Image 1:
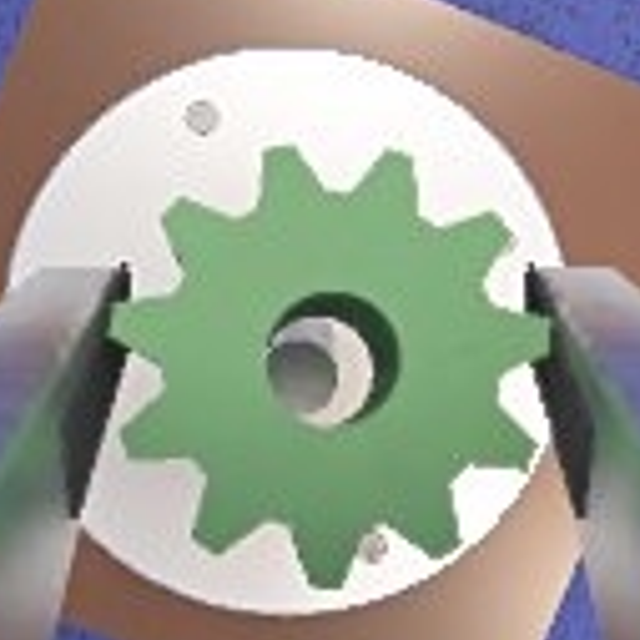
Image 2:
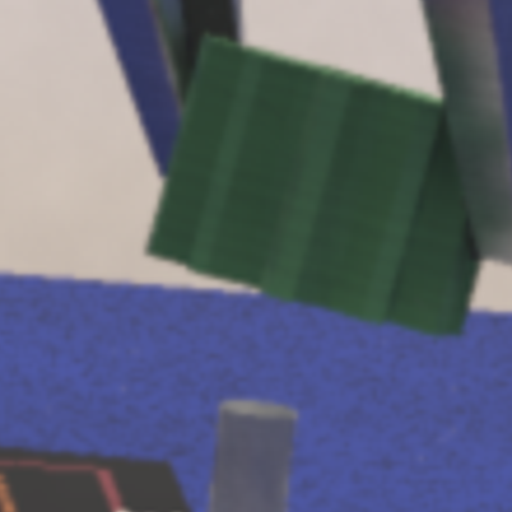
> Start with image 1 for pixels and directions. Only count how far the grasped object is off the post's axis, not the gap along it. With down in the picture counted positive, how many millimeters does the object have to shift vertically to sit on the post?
2.2 mm

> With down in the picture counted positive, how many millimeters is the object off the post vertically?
-2.2 mm

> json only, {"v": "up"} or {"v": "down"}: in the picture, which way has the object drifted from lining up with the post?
{"v": "up"}

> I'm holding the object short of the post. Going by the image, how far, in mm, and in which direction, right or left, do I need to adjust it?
2.1 mm, left

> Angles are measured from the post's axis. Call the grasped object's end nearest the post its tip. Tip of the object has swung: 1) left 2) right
1

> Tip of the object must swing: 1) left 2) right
2

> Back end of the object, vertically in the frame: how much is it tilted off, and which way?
10°, up
